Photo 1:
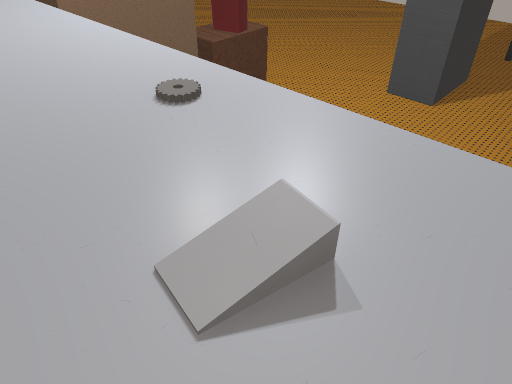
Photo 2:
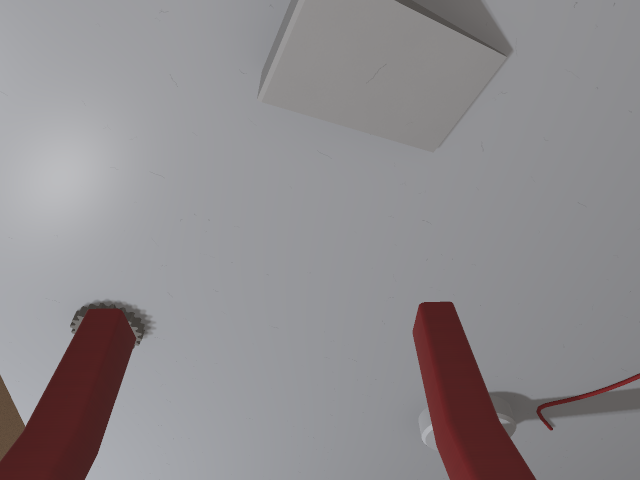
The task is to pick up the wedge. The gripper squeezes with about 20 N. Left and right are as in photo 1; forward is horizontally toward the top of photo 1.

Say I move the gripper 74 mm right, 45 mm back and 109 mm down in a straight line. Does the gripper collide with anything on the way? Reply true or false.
false
